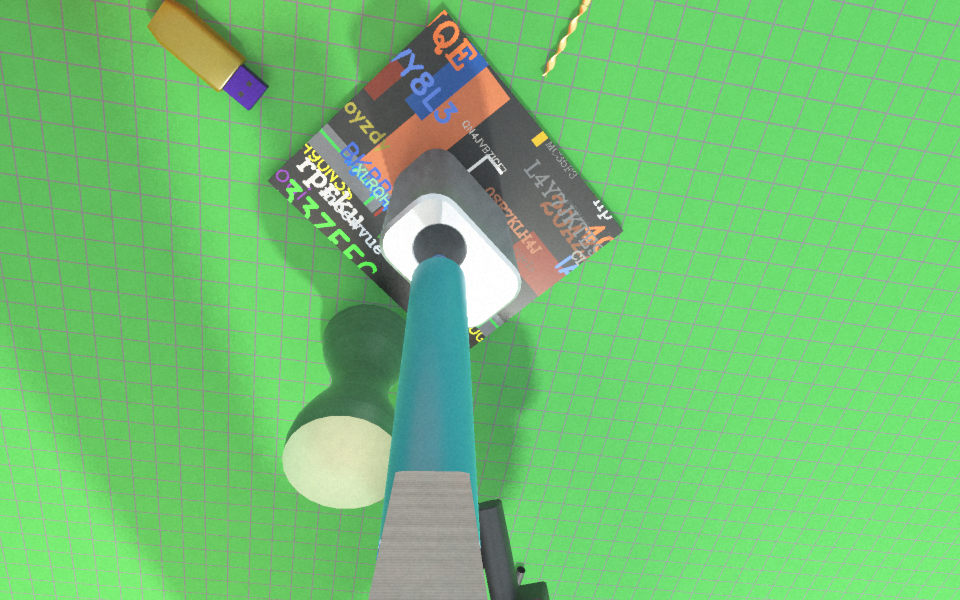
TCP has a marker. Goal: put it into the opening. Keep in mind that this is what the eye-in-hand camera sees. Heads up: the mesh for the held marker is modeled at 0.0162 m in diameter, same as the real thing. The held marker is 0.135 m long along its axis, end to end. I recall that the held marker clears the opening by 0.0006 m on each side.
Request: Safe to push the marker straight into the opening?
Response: Yes. It's lined up and straight, so slide it straight in.
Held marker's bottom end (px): (439, 254)
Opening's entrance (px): (439, 249)
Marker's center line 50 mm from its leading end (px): (436, 329)
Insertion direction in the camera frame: [-0.04, -0.45, 0.89]
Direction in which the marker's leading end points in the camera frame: [-0.04, -0.45, 0.89]
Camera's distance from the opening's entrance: 21.4 cm
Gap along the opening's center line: 3.7 mm
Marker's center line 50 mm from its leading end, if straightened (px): (437, 328)
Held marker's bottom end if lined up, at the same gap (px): (439, 253)
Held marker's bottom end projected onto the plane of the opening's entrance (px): (439, 250)
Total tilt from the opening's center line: 0.2°
